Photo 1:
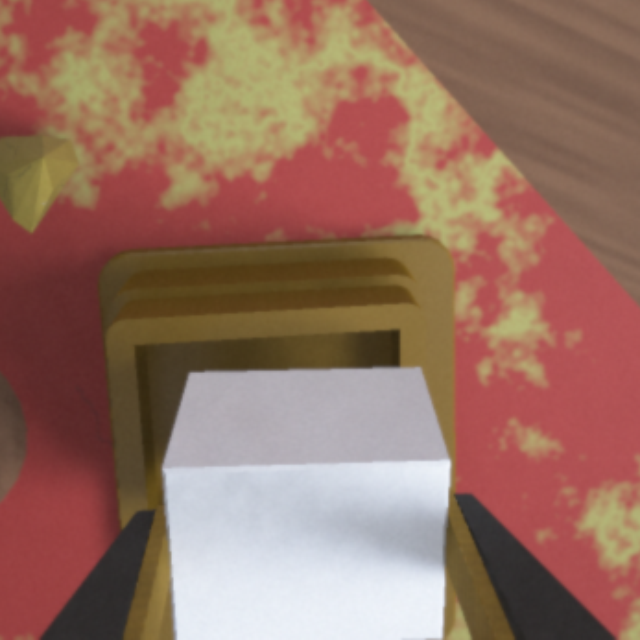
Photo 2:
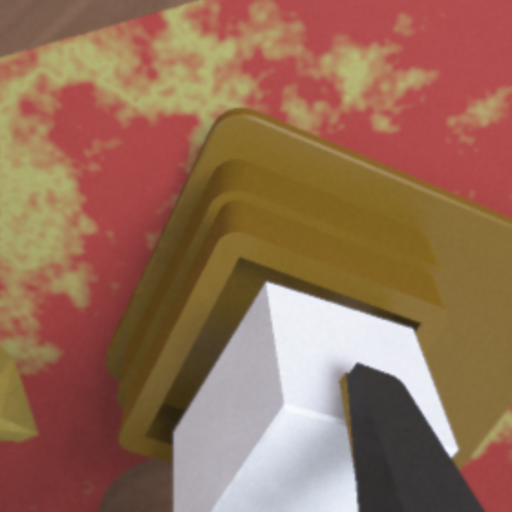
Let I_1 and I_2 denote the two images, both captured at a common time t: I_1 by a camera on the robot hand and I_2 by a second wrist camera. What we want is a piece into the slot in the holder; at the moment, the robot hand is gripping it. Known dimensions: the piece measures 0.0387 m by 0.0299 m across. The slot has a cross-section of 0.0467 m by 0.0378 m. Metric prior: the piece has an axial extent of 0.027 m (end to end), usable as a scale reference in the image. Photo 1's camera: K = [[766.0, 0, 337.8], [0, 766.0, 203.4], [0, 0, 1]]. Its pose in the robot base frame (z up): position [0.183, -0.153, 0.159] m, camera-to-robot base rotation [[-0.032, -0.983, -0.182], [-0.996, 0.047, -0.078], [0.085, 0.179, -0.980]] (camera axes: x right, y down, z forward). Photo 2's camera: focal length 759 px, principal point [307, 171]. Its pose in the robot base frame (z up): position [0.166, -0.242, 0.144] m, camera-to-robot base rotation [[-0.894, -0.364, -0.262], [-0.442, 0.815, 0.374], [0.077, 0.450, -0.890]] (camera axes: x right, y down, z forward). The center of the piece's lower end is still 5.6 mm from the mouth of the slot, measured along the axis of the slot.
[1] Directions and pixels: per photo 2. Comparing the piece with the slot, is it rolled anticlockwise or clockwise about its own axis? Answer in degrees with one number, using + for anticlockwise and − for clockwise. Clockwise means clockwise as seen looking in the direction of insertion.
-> -1
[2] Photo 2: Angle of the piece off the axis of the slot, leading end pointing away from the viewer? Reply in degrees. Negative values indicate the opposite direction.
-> -5
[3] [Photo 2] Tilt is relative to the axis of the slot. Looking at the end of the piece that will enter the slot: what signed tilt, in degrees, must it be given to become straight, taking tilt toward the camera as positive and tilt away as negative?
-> -5°
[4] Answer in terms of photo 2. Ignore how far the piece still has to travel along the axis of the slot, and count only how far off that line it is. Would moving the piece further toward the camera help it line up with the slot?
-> No
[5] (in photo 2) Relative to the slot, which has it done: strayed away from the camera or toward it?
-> toward
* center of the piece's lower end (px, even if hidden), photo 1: [306, 446]
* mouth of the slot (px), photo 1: [273, 436]
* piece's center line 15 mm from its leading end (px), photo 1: [307, 501]
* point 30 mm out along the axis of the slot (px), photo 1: [274, 537]
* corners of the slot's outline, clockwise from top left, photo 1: [134, 345], [399, 329], [403, 521], [150, 541]
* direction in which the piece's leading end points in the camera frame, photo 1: [-0.05, -0.27, 0.96]
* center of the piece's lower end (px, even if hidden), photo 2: [290, 379]
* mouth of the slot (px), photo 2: [279, 381]
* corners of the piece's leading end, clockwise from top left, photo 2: [267, 283], [408, 328], [310, 459], [177, 428]
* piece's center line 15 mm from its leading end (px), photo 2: [302, 445]
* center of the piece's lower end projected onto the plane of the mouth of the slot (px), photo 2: [289, 359]
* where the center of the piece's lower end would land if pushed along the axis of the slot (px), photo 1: [305, 431]
